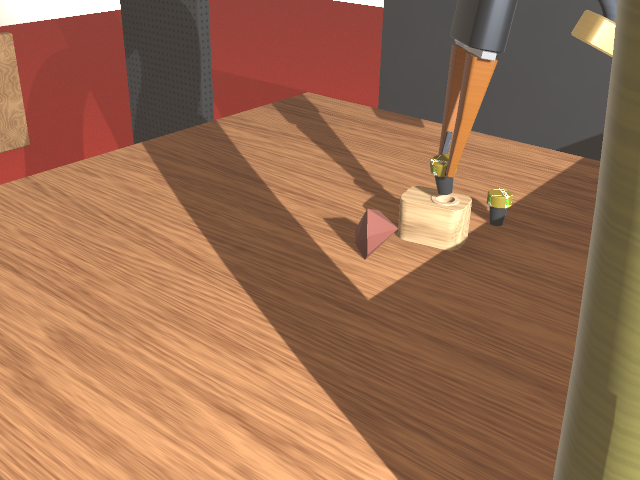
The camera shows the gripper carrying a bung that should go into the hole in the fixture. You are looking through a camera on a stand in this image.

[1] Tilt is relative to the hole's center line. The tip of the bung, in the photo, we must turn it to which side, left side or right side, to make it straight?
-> left
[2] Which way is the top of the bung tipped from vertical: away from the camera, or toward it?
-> toward
